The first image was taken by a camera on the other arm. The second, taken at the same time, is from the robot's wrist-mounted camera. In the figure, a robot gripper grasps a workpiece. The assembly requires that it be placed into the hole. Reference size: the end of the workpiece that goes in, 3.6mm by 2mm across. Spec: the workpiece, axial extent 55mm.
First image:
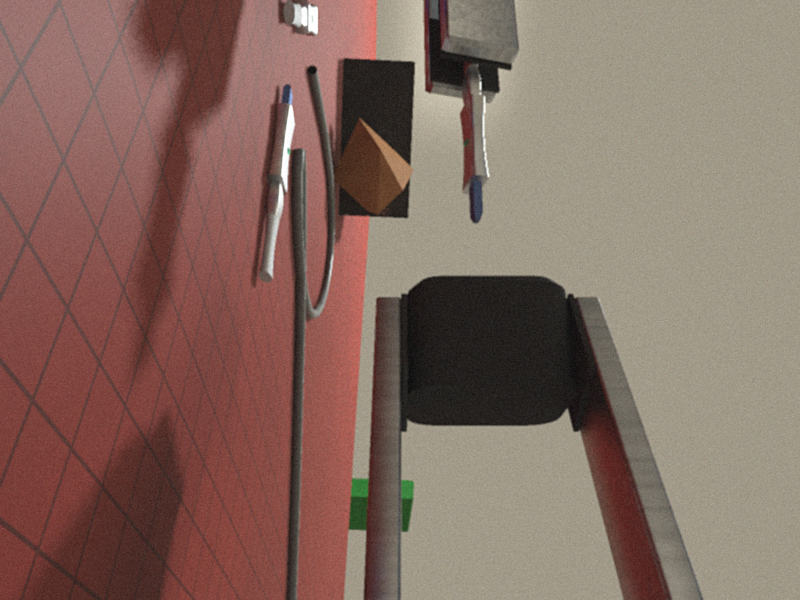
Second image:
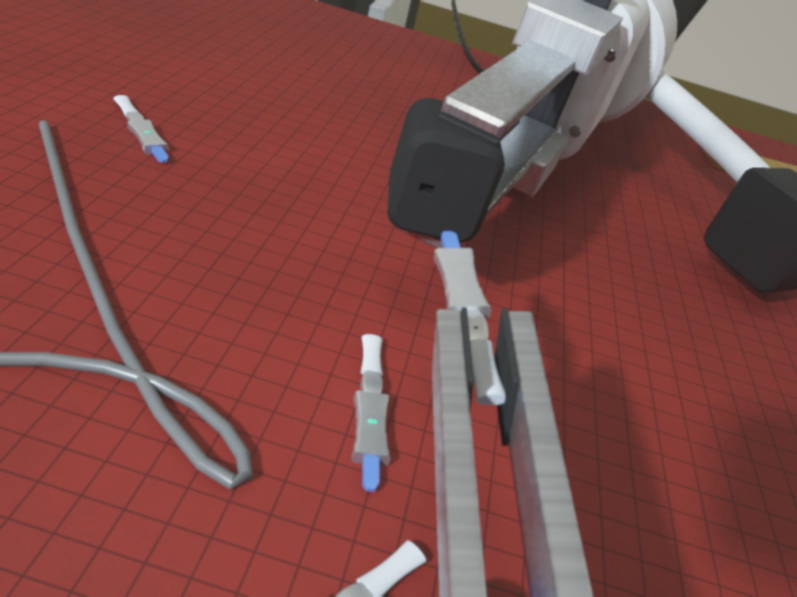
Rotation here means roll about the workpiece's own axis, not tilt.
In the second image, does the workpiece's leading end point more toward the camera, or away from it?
Away

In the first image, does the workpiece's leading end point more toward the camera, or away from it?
Toward

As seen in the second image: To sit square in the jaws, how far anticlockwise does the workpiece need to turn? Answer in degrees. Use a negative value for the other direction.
+3
